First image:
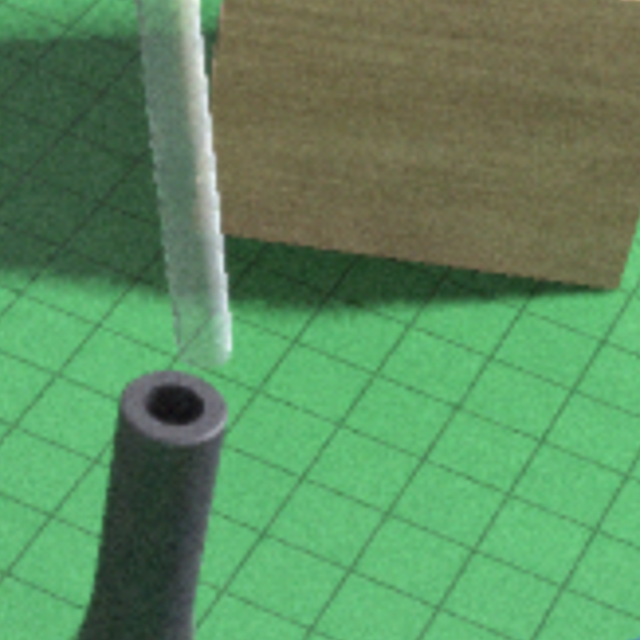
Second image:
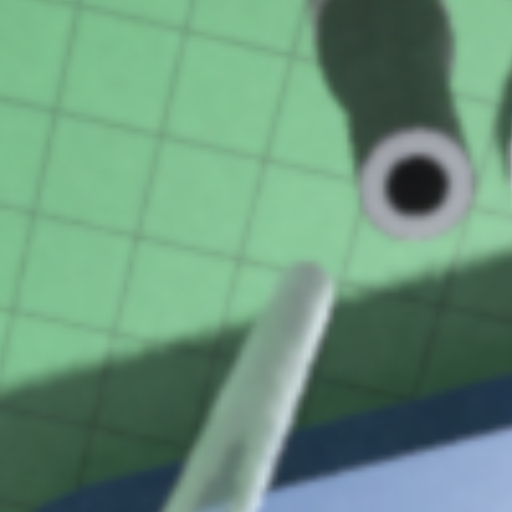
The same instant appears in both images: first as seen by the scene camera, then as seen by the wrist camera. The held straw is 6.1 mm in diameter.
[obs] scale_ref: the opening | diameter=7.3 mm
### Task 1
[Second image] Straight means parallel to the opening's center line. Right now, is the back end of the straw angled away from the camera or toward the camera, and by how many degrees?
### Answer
Toward the camera, 11 degrees
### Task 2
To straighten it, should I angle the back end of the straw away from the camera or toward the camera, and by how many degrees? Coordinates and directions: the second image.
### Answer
Away from the camera, 11 degrees
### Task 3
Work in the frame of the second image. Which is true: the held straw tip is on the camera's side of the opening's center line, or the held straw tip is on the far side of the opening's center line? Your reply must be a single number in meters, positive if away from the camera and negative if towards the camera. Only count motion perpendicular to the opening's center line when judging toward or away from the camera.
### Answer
0.0014
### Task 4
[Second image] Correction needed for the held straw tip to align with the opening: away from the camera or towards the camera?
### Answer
towards
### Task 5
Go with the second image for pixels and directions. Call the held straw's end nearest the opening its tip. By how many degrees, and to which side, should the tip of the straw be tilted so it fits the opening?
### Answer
5° to the left
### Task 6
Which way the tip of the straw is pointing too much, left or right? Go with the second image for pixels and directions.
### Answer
It points too much to the right.
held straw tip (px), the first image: (204, 348)
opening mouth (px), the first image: (173, 404)
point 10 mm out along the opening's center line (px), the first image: (183, 341)
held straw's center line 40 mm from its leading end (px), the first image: (173, 69)
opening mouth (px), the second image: (416, 186)
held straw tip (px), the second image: (304, 289)
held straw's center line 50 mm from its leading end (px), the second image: (259, 396)
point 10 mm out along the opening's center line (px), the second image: (423, 217)
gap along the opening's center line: 0.0209 m
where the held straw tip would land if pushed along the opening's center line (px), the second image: (296, 221)
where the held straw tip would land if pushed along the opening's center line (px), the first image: (181, 484)
